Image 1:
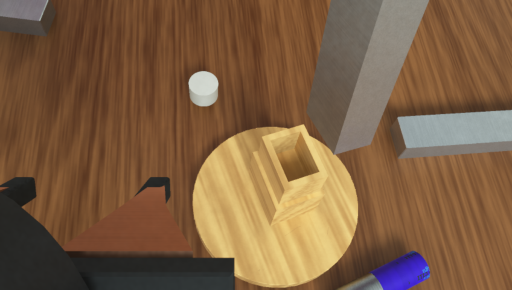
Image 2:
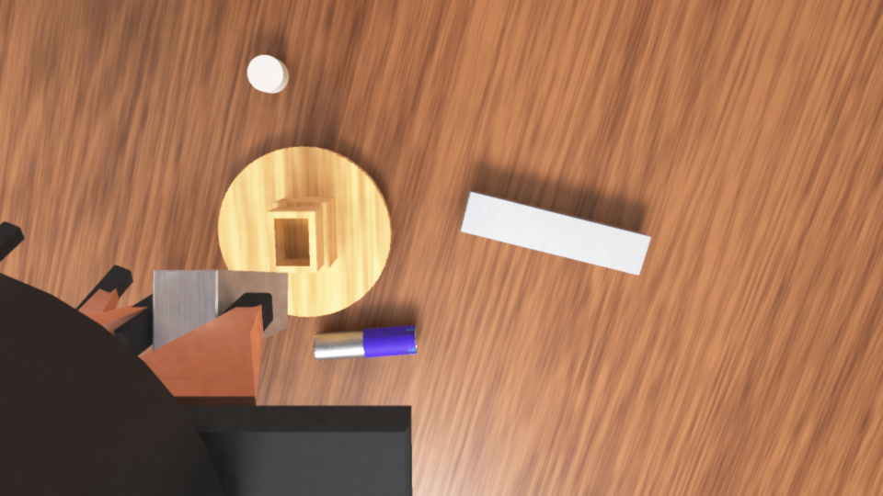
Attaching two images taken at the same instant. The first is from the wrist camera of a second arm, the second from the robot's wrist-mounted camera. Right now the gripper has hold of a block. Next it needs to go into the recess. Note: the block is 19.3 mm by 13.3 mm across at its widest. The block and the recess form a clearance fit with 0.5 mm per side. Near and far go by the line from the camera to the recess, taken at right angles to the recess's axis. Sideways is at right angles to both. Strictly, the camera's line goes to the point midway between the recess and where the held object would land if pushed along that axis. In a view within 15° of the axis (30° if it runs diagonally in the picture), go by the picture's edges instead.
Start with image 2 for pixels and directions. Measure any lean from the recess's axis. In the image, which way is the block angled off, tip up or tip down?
Tip down
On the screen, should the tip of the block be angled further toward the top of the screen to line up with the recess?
Yes
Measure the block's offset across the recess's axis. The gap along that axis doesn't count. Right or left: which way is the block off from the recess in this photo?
It's off to the right.
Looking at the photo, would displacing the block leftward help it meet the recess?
Yes
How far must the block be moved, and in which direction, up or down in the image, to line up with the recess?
13.0 mm up
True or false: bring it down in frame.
False
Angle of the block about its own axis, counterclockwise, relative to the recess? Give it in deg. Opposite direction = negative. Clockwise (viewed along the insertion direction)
0
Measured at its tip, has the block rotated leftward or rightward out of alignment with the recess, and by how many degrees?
Leftward, 4°
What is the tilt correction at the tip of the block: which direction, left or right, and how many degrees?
Right, 4°
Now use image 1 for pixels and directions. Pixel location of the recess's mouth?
[294, 155]
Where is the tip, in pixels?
[337, 128]
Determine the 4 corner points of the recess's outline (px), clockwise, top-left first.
[270, 140], [300, 131], [319, 171], [288, 182]
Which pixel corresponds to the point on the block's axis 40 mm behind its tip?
[369, 23]
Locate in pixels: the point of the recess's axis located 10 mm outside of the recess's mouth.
[298, 145]
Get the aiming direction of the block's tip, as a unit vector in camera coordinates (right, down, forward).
[-0.07, 0.65, 0.76]
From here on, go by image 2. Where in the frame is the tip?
[269, 300]
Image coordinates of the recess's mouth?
[292, 242]
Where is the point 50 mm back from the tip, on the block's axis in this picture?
[232, 306]
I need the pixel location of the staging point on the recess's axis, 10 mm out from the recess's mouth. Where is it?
[286, 246]
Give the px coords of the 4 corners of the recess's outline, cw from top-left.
[273, 218], [308, 218], [310, 266], [276, 266]
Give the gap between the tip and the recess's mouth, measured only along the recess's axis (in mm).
45.1 mm
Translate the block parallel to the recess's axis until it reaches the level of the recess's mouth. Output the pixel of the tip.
[297, 272]
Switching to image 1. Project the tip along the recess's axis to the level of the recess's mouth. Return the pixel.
[310, 181]
